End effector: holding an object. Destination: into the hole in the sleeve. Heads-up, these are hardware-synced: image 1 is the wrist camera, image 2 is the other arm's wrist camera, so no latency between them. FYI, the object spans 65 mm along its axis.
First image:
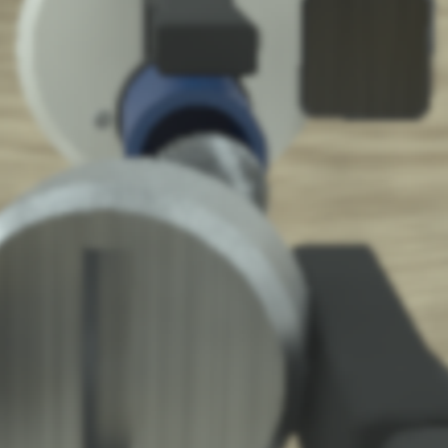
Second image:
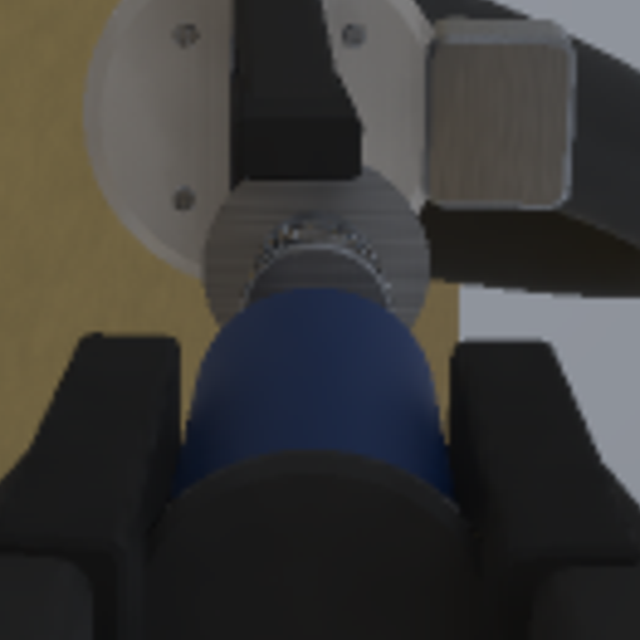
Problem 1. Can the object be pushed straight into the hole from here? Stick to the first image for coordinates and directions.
Not yet. Tilt the object's rear end 10° to the right, pivoting on its tip. Then guide it straight in.
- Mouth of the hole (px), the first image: [196, 160]
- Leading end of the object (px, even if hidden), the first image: [207, 195]
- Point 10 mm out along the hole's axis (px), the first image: [201, 174]
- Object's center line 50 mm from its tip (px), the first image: [140, 318]
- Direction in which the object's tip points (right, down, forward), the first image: [0.23, -0.07, 0.97]
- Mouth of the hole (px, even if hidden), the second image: [314, 402]
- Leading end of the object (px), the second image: [316, 320]
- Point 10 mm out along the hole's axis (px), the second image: [315, 363]
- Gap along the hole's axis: 23 mm
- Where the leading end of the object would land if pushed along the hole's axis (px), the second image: [315, 402]
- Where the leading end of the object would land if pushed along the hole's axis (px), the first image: [196, 159]
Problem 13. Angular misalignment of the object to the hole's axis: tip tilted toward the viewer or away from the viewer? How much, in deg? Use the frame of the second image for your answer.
Toward, 10°
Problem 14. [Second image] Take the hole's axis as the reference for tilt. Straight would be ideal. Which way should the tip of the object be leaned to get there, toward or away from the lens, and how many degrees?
Away from the lens, 10°
